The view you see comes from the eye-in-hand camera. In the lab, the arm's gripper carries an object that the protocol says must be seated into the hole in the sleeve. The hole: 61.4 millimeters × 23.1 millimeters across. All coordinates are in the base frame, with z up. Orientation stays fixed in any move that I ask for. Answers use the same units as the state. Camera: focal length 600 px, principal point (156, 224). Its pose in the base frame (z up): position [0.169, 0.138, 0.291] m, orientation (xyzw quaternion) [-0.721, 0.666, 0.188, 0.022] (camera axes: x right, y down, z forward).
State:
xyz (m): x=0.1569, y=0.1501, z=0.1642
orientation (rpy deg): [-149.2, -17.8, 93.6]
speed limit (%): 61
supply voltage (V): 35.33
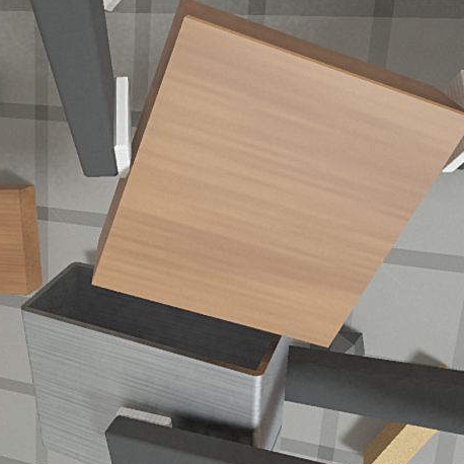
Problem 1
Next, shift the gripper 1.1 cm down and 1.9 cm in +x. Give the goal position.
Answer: x=0.1759, y=0.1501, z=0.1532
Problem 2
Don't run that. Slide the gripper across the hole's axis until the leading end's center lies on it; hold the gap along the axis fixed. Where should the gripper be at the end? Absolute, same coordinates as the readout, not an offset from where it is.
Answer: x=0.1578, y=0.1657, z=0.1603
